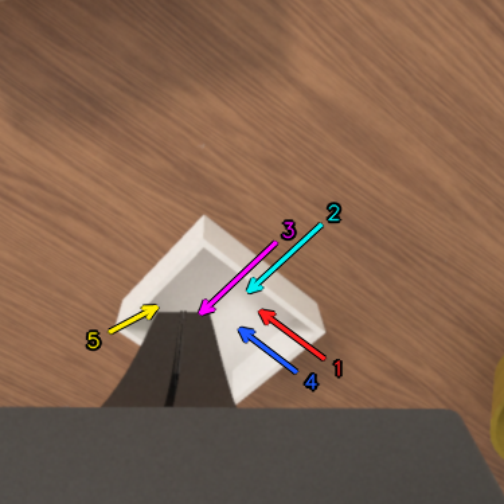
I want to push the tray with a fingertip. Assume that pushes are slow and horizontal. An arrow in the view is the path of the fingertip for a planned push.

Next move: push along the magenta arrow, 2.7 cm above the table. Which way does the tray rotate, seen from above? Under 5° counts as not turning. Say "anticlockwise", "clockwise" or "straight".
anticlockwise
